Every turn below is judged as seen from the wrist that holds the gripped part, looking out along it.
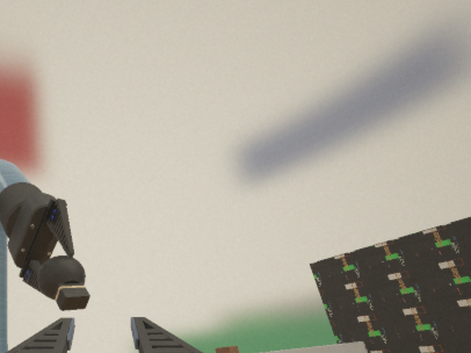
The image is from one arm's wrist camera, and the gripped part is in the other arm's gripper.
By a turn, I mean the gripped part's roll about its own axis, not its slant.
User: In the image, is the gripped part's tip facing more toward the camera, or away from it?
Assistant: toward

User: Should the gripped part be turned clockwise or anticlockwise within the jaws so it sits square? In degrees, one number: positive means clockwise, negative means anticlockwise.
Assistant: -8

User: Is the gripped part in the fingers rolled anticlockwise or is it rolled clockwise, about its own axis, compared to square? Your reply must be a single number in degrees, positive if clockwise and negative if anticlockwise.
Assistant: 8
